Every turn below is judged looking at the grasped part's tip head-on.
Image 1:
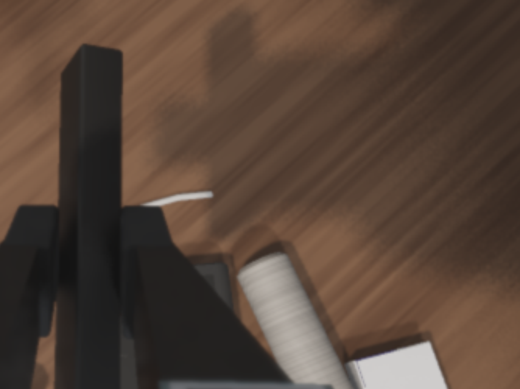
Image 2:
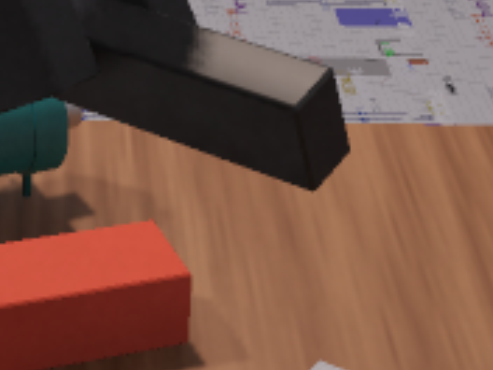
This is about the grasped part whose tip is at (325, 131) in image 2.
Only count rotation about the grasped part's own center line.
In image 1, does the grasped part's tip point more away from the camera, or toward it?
away
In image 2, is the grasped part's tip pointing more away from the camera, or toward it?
toward
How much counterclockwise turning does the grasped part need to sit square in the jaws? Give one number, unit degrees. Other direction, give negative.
-20
